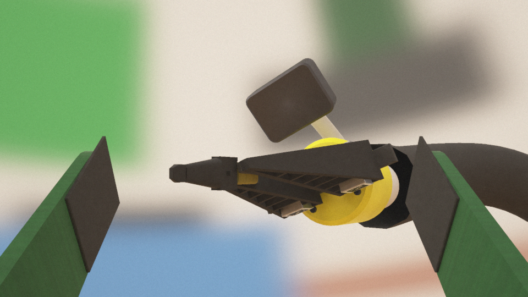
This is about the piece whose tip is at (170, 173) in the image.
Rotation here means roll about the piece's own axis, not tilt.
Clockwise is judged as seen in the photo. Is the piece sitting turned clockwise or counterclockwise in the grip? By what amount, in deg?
clockwise, 22°
